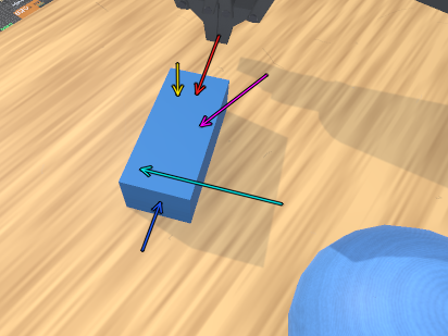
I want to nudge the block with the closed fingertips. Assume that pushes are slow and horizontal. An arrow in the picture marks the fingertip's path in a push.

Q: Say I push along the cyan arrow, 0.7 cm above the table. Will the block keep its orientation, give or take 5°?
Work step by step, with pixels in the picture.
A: The push goes from (281, 204) to (141, 169).
In the picture, it goes mostly left.
The center of mass is at (180, 141). Projected to the push's height, it's at (180, 147).
The push's line passes below the center of mass.
Pushing left, below the center of mass, turns it clockwise.
Answer: No
